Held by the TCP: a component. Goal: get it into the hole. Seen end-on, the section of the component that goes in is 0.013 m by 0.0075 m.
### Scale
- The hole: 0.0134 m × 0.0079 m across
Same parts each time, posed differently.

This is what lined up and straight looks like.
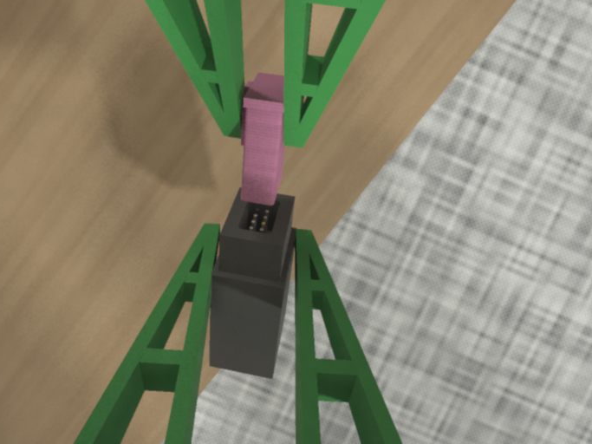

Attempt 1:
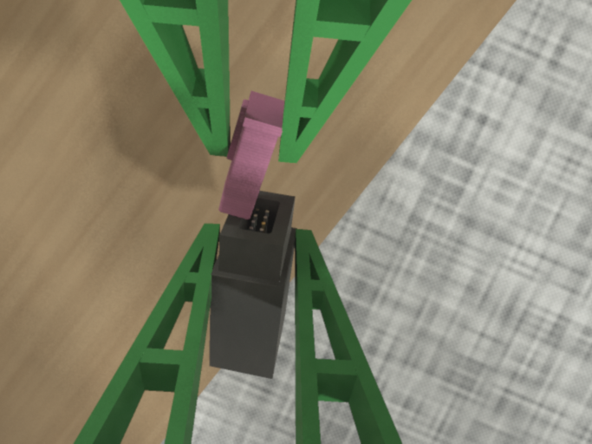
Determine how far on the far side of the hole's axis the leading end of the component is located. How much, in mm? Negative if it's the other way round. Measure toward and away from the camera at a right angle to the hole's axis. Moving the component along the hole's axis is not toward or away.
+2

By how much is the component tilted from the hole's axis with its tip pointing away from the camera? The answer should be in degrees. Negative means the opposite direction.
-0.3

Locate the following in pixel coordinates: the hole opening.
(259, 214)

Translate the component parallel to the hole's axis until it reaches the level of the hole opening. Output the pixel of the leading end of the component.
(236, 209)

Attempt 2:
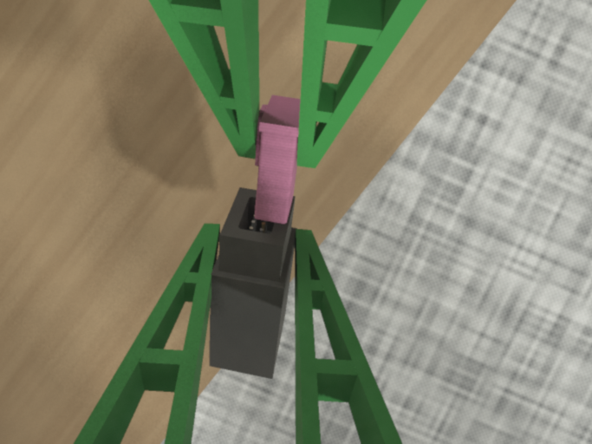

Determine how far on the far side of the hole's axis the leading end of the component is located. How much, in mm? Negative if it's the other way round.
+1

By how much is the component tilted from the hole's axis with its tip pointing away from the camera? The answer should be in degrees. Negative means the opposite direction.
0.0

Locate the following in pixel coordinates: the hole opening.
(259, 214)

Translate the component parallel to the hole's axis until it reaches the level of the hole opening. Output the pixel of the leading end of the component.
(273, 213)

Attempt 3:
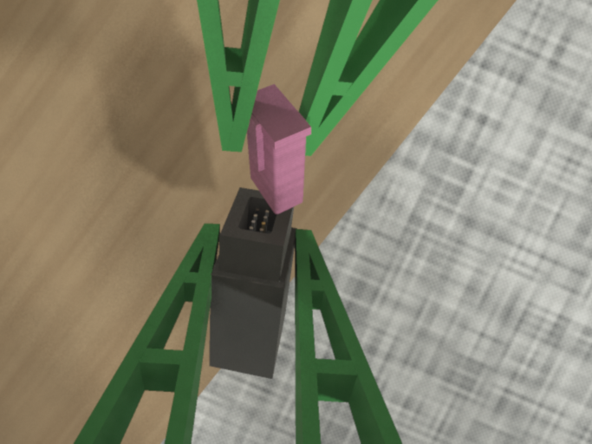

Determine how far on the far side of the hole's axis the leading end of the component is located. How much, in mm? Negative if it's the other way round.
+2

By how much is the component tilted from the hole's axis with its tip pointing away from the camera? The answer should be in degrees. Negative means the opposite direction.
+18.7

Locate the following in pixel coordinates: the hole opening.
(259, 214)

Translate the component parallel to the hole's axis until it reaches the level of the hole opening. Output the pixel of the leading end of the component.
(273, 211)

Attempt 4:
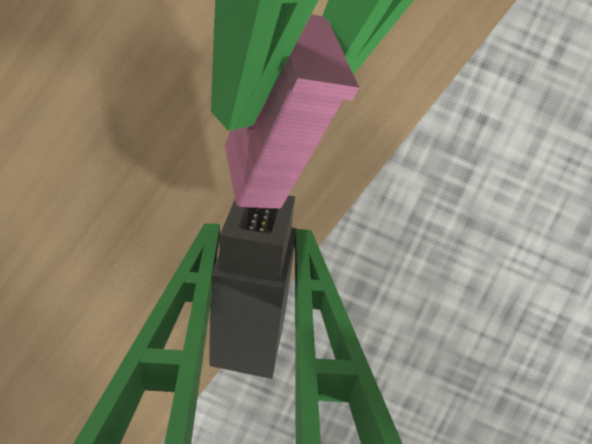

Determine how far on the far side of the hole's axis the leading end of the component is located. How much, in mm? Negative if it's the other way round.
-29

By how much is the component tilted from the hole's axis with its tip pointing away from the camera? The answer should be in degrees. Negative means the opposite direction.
+14.2

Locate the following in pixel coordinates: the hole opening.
(259, 214)

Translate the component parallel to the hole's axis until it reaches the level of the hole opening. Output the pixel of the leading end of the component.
(243, 304)

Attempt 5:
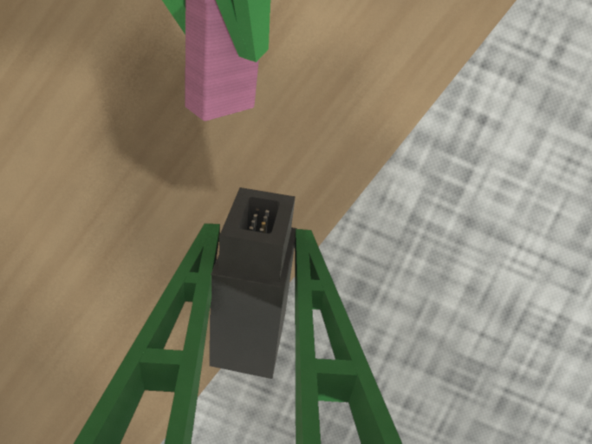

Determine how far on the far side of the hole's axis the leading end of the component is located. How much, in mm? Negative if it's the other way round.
-1

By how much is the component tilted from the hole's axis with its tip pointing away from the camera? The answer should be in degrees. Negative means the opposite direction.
+2.3

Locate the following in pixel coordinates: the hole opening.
(259, 214)

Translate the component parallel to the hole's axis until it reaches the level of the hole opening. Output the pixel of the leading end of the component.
(217, 213)

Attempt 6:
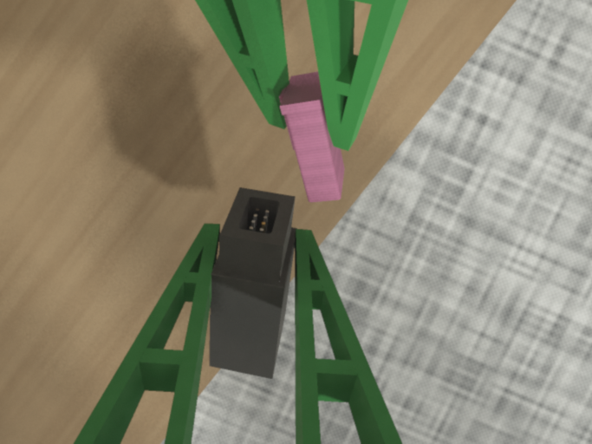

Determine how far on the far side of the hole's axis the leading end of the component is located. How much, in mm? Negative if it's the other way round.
+3

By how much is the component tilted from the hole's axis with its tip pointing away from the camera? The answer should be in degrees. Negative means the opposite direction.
+2.4

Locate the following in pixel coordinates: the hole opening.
(259, 214)

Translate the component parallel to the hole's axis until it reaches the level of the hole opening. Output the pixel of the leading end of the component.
(321, 215)

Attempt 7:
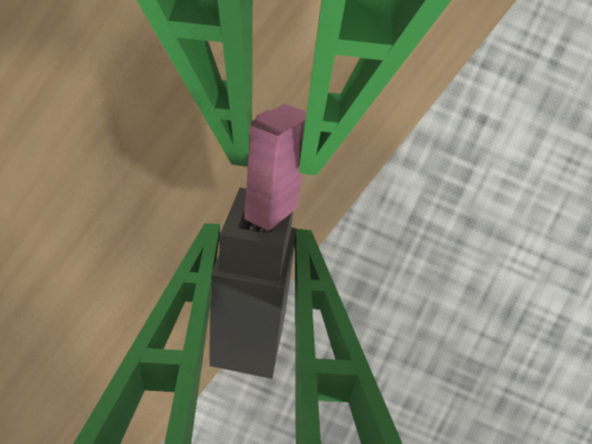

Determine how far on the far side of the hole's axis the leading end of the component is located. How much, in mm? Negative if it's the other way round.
+1

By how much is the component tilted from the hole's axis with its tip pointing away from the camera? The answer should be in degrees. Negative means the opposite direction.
-0.5

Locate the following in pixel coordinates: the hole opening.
(259, 214)

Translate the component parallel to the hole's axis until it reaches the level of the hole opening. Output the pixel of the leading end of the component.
(271, 213)
